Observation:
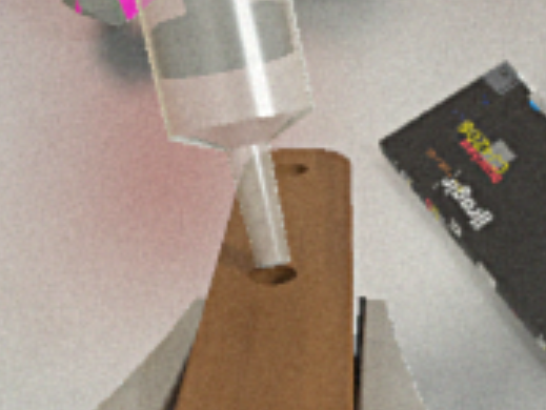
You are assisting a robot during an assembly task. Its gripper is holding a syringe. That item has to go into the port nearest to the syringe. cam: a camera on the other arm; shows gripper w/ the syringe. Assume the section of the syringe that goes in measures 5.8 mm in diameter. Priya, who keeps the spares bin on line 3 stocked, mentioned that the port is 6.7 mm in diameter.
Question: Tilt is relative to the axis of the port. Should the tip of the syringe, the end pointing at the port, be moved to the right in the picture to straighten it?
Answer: No
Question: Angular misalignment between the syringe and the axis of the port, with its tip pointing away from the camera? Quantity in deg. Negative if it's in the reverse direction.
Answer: -19
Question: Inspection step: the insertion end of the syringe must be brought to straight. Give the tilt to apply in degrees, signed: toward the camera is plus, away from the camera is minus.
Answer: -19°
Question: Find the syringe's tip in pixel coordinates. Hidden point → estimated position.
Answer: (273, 264)
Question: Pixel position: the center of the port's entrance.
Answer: (272, 274)
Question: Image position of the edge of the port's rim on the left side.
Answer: (247, 275)
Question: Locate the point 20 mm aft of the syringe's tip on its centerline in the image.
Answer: (240, 117)
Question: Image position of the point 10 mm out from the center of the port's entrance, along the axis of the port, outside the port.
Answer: (268, 205)
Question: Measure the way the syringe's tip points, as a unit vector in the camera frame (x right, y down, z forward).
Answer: [0.20, 0.97, 0.15]
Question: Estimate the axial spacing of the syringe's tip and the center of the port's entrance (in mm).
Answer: 1.5
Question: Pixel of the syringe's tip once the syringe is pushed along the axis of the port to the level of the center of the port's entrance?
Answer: (274, 274)
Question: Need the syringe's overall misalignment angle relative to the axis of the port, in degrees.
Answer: 21
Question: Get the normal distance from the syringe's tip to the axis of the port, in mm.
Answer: 0.2
